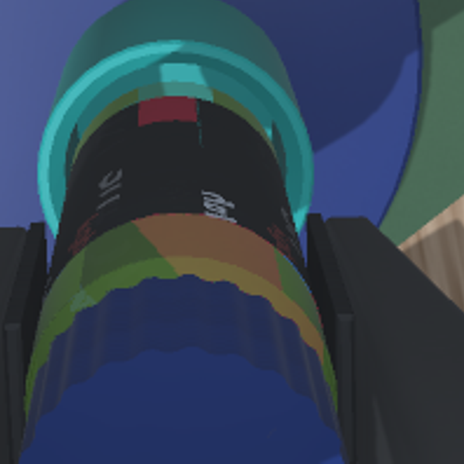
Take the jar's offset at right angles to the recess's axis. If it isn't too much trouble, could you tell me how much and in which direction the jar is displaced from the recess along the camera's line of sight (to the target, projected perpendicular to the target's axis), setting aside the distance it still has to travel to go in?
0.8 mm toward the camera
